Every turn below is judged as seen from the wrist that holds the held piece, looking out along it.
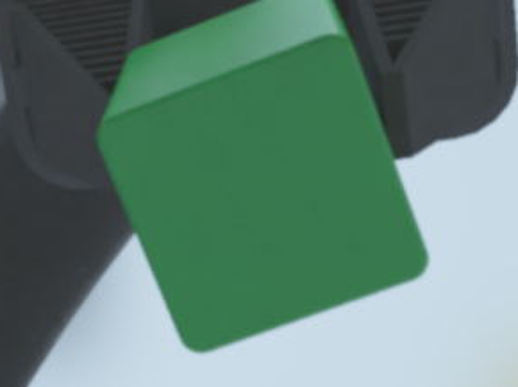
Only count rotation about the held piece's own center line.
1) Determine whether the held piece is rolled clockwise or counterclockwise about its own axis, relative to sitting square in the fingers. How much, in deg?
13° clockwise
